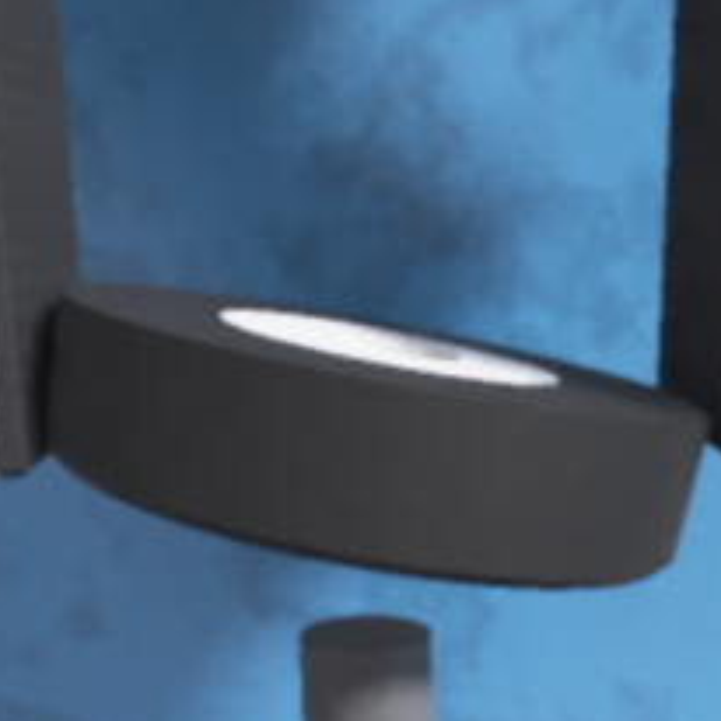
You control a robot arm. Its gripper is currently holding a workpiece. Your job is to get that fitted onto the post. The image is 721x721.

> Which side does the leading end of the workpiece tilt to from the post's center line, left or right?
left
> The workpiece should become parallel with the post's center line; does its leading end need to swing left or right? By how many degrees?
right, 11.7°
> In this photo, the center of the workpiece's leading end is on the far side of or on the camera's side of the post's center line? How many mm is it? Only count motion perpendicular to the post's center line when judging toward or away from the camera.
far side, 4.7 mm
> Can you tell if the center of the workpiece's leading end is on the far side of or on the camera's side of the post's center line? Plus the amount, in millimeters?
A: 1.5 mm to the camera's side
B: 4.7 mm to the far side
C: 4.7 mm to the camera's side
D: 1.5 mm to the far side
B
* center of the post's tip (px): [365, 632]
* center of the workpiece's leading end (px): [362, 496]
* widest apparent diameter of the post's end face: 133 px
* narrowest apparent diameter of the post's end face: 37 px
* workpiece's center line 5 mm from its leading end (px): [377, 419]
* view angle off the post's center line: 73.7°
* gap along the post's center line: 7.7 mm
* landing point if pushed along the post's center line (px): [365, 612]
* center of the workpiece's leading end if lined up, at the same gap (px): [363, 511]
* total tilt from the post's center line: 11.7°
